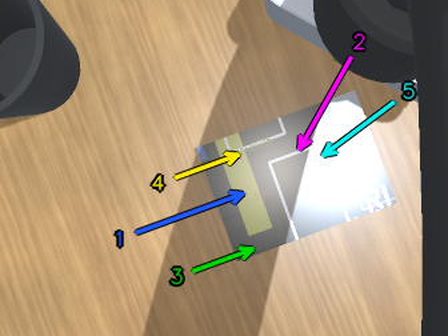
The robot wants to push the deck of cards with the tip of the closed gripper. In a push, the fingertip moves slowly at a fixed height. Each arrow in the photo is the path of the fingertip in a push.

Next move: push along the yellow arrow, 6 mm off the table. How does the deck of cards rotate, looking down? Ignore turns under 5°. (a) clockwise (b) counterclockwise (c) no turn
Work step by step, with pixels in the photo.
The push goes from [176, 177] to [237, 155].
In the photo, it goes mostly right.
The center of mass is at [295, 175].
The push's line passes above the center of mass.
Pushing right, above the center of mass, turns it clockwise.
Answer: a
